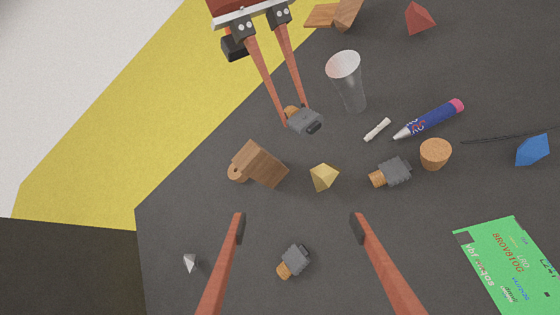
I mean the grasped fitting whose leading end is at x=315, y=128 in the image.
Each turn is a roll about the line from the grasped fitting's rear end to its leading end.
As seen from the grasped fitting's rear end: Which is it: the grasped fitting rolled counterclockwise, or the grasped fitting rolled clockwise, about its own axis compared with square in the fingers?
Clockwise
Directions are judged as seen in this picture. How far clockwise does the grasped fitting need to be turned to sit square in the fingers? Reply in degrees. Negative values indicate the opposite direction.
10
